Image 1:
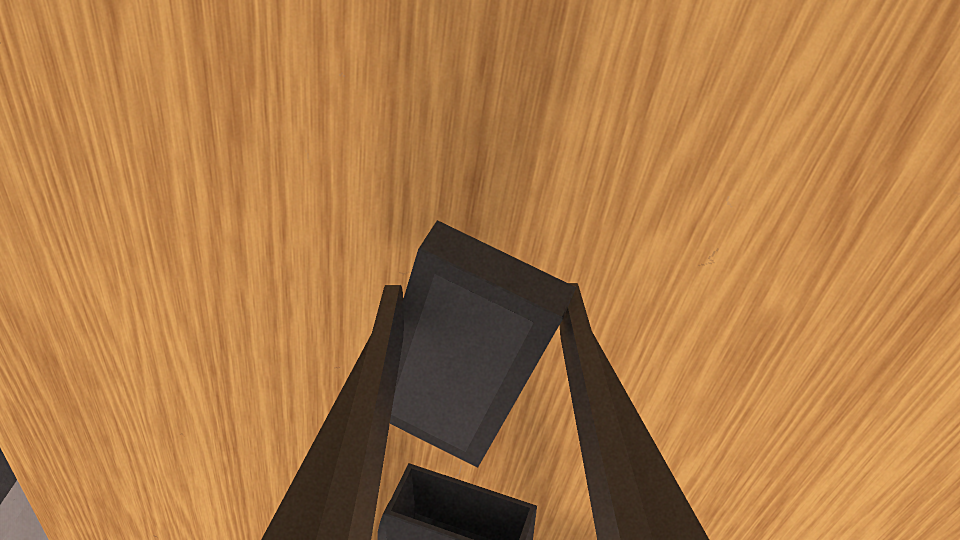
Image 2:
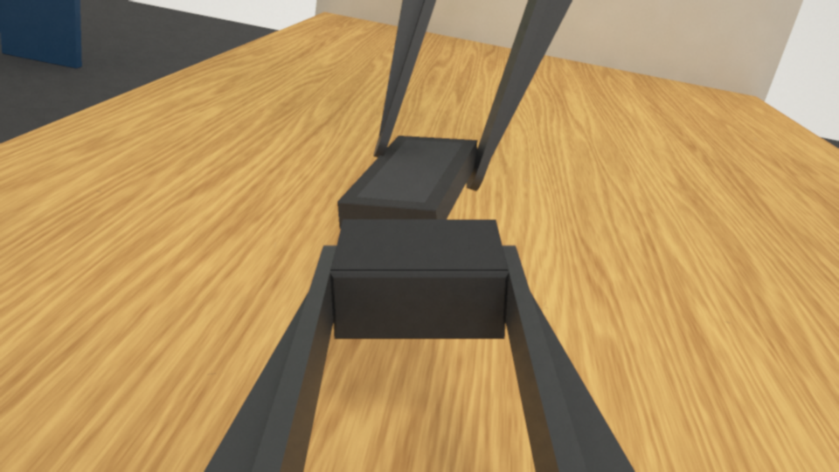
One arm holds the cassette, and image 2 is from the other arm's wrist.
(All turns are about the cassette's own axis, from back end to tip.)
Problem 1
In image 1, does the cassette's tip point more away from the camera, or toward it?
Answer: Away
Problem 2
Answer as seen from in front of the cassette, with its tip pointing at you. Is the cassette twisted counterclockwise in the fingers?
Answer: Yes
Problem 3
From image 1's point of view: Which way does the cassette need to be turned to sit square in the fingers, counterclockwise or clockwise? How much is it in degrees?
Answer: 23° counterclockwise
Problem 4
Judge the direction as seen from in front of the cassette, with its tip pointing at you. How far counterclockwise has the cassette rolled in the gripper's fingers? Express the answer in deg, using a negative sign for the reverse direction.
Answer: 23
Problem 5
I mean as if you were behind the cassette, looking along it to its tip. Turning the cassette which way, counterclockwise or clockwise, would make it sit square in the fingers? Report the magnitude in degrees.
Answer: 23° counterclockwise
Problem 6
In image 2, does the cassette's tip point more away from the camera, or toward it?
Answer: Toward
